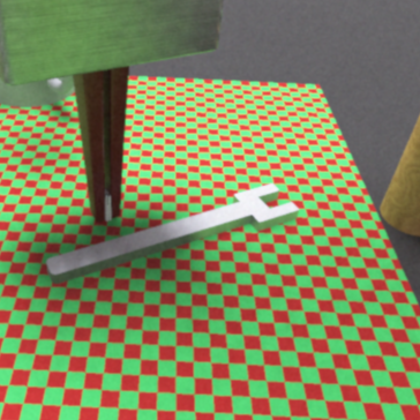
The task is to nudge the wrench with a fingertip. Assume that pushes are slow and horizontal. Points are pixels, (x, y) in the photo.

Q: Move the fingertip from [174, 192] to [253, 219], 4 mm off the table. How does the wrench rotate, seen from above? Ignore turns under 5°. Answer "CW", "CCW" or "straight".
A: CW
